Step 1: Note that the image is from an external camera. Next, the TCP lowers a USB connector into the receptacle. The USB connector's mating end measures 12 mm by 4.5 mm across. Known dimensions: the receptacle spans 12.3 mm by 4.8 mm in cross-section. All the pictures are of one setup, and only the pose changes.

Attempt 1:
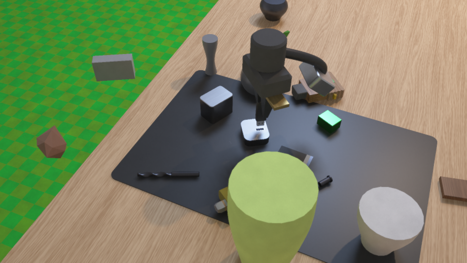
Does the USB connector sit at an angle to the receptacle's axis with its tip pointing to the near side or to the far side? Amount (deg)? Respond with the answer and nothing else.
0 deg
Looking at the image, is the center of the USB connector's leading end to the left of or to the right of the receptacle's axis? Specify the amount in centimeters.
0.00 cm
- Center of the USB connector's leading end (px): [260, 124]
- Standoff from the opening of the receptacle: 0.96 cm

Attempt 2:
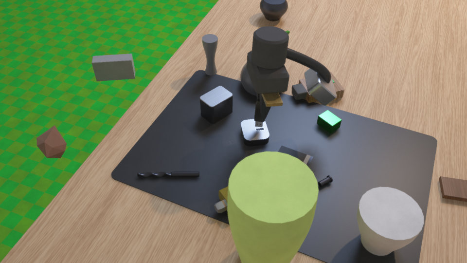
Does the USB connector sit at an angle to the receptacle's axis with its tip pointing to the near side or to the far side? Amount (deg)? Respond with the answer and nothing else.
Near side, 5 deg
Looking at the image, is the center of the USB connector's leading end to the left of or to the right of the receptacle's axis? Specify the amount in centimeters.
Left, 0.23 cm
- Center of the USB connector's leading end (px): [258, 126]
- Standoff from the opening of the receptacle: 0.71 cm

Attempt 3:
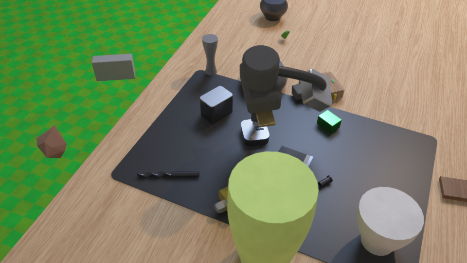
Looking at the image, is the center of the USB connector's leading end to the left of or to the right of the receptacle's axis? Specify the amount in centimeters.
Left, 0.62 cm
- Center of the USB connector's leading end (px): [256, 124]
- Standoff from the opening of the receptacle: 0.21 cm

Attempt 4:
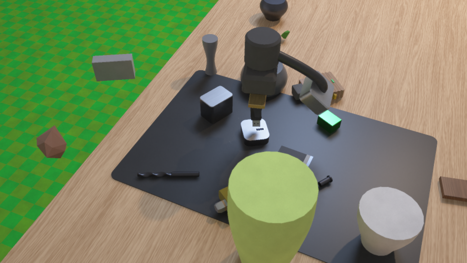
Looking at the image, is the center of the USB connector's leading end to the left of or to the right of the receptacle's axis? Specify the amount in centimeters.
Left, 0.59 cm
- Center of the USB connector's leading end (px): [256, 126]
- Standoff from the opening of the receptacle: 0.85 cm

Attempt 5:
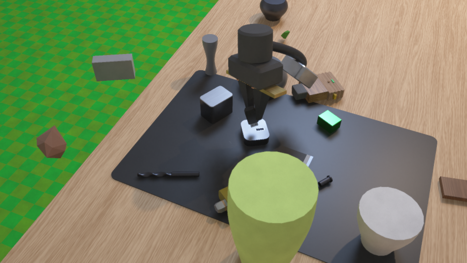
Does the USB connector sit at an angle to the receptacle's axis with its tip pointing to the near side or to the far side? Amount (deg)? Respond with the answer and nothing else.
Far side, 16 deg
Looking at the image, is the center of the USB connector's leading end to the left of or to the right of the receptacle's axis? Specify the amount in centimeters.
Left, 0.91 cm
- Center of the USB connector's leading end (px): [254, 125]
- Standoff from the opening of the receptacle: 1.16 cm

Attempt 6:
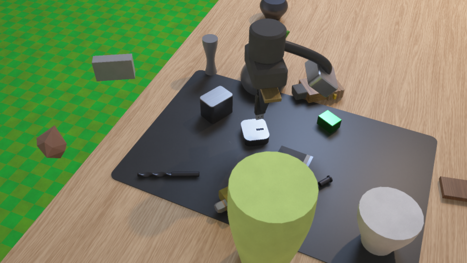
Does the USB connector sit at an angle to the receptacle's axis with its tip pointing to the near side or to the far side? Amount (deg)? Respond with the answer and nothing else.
0 deg
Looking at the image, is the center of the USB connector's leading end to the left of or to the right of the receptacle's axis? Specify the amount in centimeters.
Left, 0.22 cm
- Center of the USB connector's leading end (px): [259, 118]
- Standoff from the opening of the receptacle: 2.47 cm

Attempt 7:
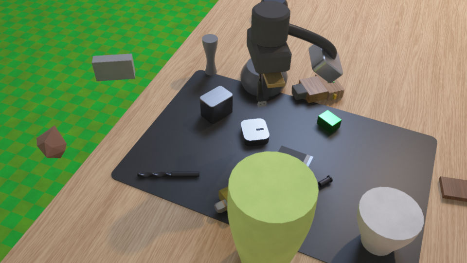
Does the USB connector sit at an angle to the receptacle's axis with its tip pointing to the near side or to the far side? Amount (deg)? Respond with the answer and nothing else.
0 deg
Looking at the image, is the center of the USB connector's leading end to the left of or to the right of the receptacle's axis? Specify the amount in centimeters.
0.00 cm
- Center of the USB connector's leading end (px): [261, 105]
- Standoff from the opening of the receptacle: 4.96 cm

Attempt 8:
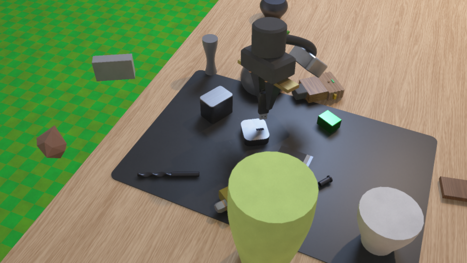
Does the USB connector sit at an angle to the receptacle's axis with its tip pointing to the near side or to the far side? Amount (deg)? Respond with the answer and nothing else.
Near side, 7 deg
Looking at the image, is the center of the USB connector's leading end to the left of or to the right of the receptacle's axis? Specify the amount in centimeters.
Right, 0.35 cm
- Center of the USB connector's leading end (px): [263, 118]
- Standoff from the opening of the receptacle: 1.20 cm
